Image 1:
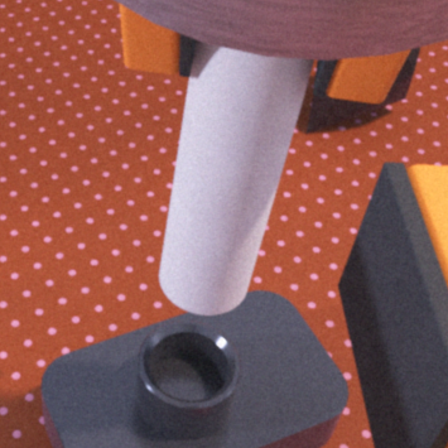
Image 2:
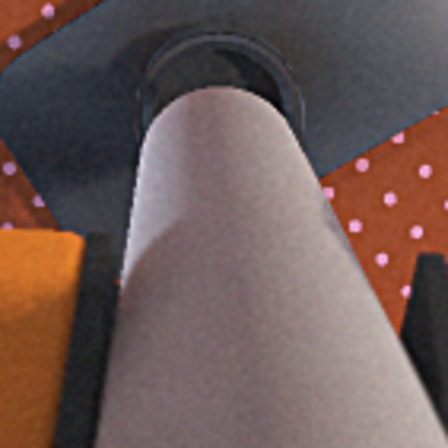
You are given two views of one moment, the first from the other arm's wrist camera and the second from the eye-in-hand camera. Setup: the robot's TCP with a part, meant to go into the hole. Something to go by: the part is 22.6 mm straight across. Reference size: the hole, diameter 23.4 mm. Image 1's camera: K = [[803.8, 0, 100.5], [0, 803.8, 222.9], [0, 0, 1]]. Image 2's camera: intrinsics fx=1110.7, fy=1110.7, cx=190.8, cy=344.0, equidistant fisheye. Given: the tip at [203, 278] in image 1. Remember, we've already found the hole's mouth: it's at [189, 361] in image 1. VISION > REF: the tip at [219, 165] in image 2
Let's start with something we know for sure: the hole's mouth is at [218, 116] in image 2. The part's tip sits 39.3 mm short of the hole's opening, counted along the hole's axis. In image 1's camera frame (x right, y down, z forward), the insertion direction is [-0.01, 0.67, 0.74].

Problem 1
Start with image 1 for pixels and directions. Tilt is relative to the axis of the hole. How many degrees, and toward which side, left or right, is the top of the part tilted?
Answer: 1.8 degrees, right

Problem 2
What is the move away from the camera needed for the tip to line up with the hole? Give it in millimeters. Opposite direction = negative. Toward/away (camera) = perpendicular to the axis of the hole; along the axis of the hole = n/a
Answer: 0.3

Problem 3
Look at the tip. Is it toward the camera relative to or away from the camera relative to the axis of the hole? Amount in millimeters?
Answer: toward, 0.3 mm
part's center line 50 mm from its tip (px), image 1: [236, 131]
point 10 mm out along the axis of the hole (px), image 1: [192, 342]
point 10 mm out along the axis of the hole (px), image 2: [219, 126]
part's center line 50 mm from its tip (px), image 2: [237, 274]
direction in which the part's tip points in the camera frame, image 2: [-0.01, -0.37, 0.93]
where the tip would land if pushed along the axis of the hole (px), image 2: [218, 117]
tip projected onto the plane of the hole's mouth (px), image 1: [189, 362]

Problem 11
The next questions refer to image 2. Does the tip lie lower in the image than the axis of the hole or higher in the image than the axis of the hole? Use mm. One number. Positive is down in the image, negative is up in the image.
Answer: 0.3
